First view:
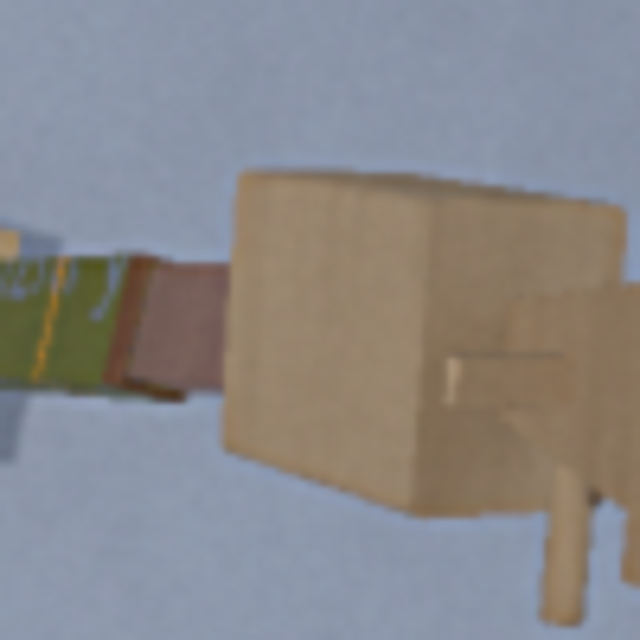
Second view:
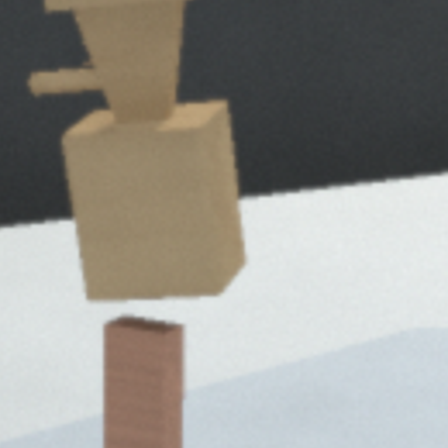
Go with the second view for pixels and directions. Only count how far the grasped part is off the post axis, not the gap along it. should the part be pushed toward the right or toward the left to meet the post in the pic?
toward the left
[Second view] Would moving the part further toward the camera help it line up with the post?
Yes
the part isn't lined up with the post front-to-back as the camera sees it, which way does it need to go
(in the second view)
forward, toward the camera
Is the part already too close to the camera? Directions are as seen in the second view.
No
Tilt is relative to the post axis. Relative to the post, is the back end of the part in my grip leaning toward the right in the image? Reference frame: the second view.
No
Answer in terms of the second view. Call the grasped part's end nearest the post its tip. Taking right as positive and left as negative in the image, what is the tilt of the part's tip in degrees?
8°
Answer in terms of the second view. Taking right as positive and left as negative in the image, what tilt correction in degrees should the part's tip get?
-8°
